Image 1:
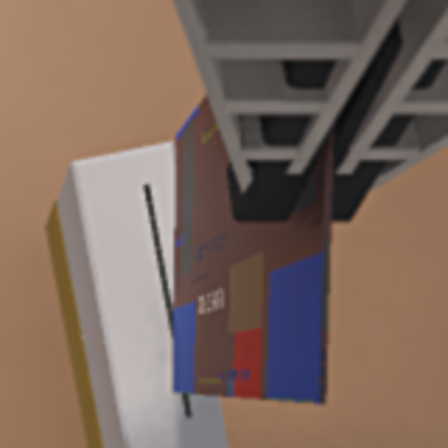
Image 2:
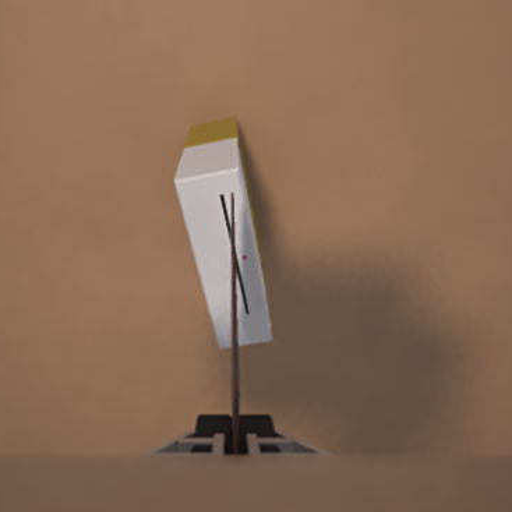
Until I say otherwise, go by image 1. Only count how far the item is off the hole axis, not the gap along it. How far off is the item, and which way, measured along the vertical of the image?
6 mm toward the top

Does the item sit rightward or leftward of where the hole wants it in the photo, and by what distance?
Leftward, 2 mm

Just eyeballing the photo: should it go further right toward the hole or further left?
It should go further right.

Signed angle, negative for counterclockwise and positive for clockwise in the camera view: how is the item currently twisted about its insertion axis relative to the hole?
11°

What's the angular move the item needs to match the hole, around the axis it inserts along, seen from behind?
11 degrees counterclockwise
